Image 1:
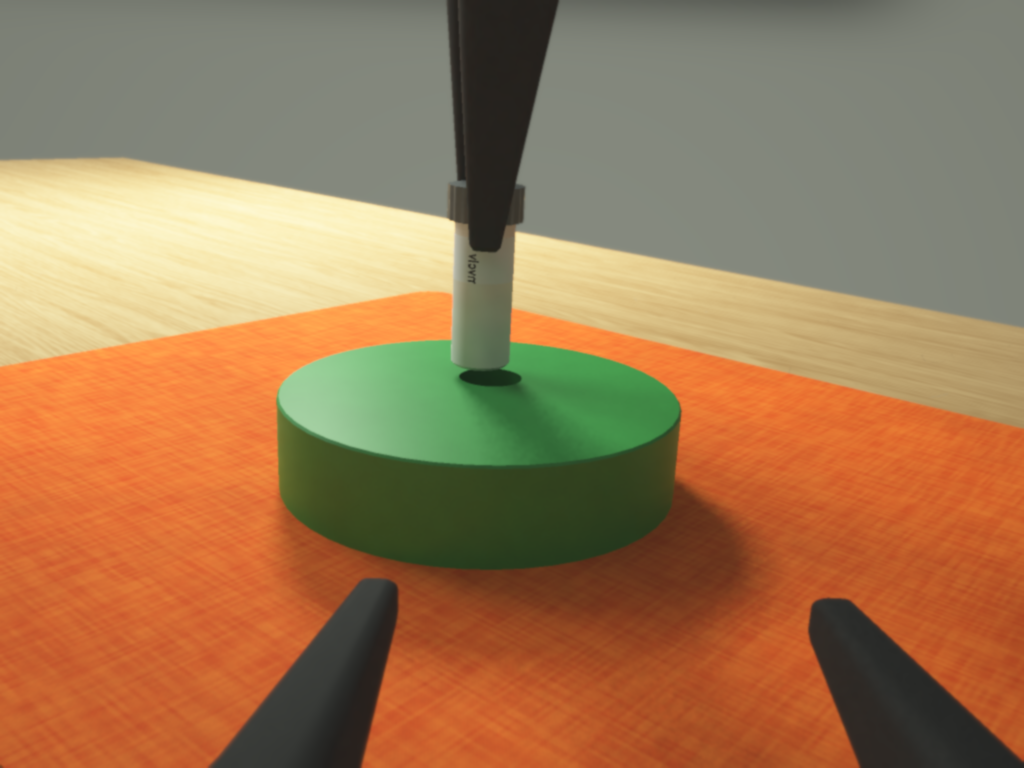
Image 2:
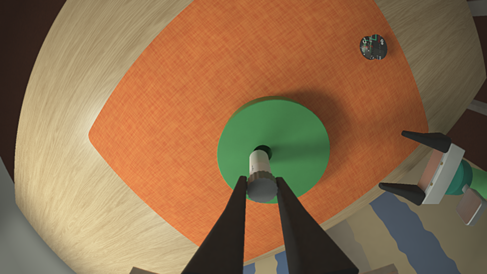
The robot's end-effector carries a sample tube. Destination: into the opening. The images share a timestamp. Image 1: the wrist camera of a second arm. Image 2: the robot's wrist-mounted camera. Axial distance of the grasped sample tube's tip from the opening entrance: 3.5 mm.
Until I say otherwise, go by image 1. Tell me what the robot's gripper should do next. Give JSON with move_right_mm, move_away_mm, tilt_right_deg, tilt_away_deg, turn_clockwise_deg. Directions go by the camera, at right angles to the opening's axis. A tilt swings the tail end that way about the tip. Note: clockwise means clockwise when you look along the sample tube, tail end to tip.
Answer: {"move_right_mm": 3.4, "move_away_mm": -3.3, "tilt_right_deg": 0, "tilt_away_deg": 1, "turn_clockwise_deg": 0}
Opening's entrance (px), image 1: [490, 377]
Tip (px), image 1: [480, 362]
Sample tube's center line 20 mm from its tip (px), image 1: [482, 300]
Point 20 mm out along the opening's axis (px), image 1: [492, 314]
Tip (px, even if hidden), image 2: [258, 158]
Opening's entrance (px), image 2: [262, 154]
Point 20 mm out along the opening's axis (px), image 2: [263, 163]
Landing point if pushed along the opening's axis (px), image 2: [258, 156]
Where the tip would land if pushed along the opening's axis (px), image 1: [479, 373]
